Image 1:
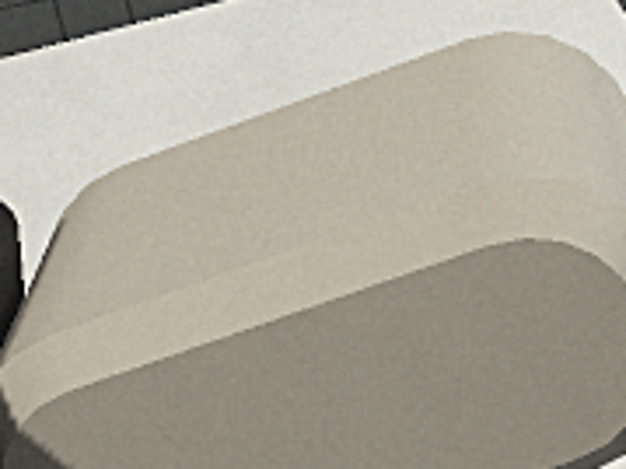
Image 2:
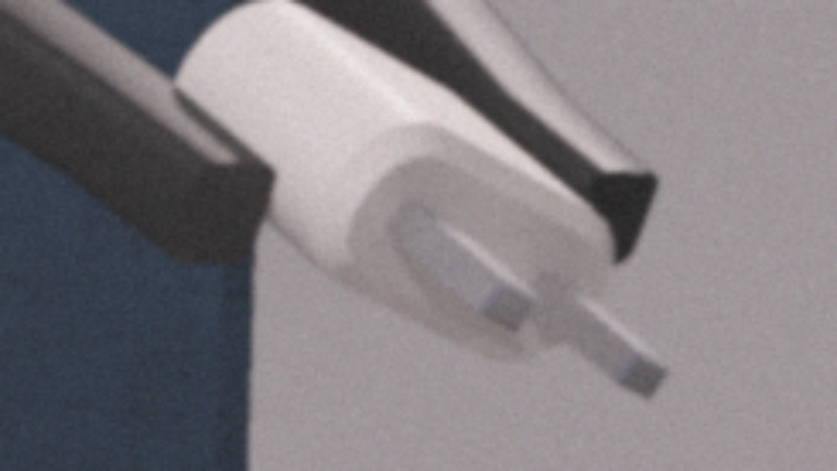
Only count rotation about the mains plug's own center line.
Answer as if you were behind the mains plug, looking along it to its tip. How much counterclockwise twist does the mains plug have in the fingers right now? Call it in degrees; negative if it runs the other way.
21
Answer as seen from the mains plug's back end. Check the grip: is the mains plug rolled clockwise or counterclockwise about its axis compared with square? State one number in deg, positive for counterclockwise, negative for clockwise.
21
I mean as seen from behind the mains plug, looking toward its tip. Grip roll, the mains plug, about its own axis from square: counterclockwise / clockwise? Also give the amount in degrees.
Counterclockwise, 21°
